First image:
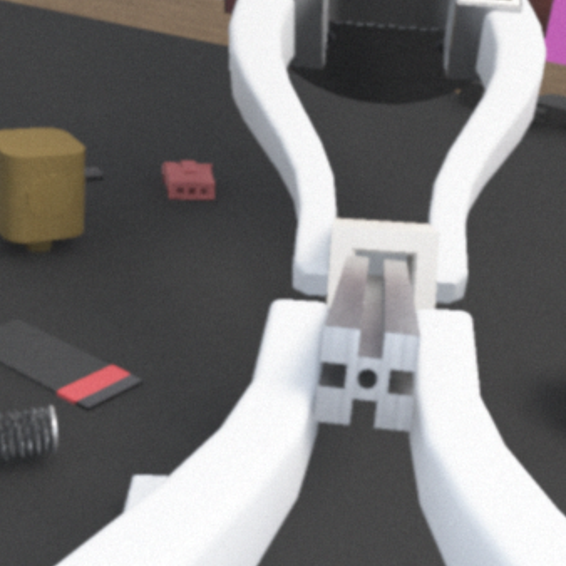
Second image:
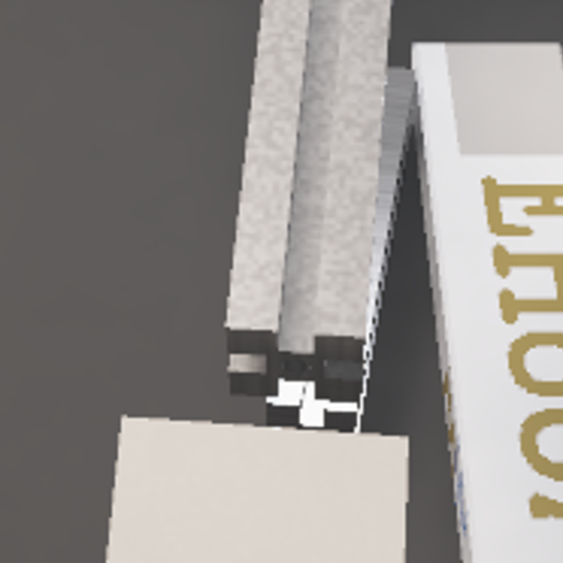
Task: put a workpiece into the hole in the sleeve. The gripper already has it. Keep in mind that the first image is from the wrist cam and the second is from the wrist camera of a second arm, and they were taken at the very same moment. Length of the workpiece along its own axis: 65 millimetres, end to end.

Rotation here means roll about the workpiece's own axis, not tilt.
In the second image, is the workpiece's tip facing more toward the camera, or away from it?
toward

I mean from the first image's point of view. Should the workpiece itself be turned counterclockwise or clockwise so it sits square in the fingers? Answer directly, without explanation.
counterclockwise

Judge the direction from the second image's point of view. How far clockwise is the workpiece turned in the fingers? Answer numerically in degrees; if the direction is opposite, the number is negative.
-3

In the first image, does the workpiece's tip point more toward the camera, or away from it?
away
